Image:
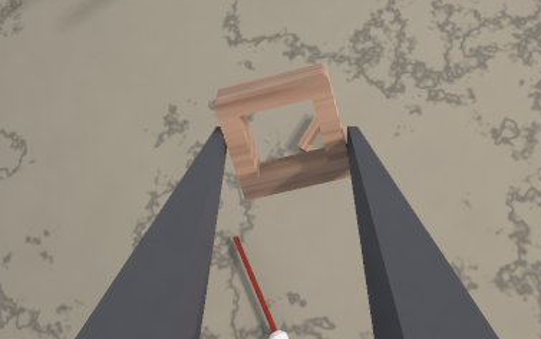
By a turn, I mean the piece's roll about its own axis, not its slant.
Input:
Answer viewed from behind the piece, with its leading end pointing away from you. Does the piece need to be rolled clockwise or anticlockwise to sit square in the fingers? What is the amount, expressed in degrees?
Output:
15° clockwise
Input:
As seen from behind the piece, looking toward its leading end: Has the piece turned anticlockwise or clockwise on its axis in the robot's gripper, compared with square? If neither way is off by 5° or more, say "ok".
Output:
Anticlockwise
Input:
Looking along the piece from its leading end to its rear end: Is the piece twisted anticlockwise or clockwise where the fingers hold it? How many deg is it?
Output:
15° clockwise
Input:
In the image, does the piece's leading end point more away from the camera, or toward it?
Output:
Away
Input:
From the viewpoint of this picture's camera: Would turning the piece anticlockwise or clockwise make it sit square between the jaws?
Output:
Clockwise
